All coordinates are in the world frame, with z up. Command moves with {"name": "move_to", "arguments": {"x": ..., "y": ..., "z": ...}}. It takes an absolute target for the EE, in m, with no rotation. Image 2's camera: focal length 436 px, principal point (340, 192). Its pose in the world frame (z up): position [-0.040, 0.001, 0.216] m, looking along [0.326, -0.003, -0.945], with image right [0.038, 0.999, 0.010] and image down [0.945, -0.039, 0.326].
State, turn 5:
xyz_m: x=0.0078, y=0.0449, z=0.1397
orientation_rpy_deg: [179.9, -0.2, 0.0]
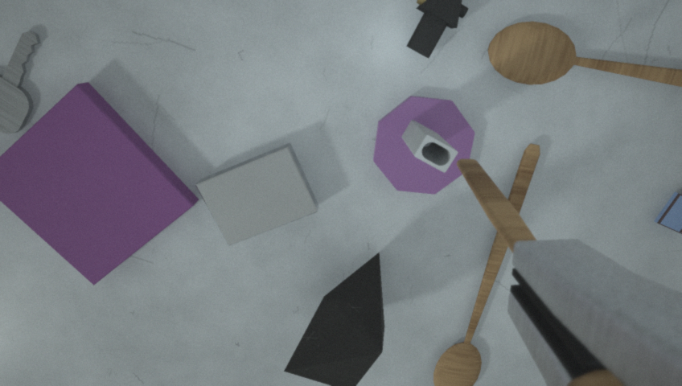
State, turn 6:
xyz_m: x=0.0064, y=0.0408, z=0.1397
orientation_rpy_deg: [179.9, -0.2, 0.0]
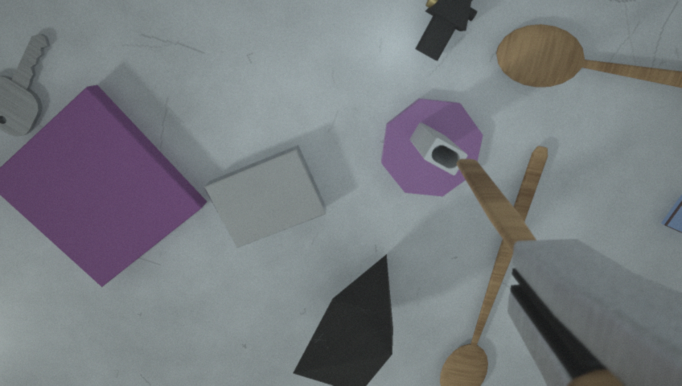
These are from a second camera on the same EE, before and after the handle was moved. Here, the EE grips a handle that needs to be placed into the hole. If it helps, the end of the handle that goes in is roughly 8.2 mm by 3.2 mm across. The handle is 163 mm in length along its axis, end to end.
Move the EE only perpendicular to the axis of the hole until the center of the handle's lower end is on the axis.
{"name": "move_to", "arguments": {"x": 0.0054, "y": 0.0338, "z": 0.1397}}

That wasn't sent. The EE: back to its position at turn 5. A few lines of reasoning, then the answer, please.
Now at x=0.0064, y=0.0408, z=0.1397
Move by x=0.0014, y=0.0041, z=0.0000
x: 0.0064 + 0.0014 = 0.0078
y: 0.0408 + 0.0041 = 0.0449
z: 0.1397 + 0.0000 = 0.1397
Answer: {"name": "move_to", "arguments": {"x": 0.0078, "y": 0.0449, "z": 0.1397}}

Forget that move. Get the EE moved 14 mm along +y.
{"name": "move_to", "arguments": {"x": 0.0064, "y": 0.0548, "z": 0.1397}}
